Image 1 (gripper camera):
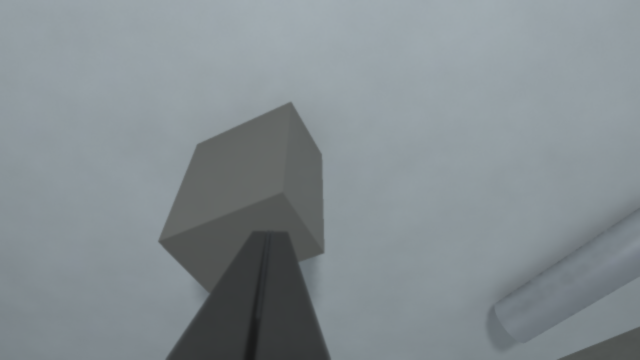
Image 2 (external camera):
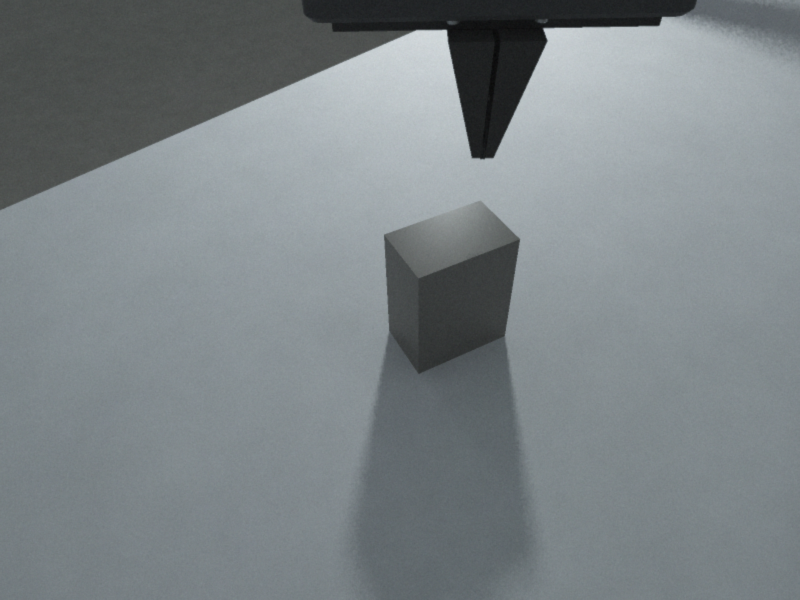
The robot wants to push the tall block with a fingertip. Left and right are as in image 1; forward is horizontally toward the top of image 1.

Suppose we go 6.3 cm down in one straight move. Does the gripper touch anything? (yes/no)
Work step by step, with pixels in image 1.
Path of the gripper's tip: [271, 247] to [283, 140]
Height above the table: 10.1 cm to 3.8 cm
After 3.0 cm, a finger hits the tall block at [280, 191].
Answer: yes
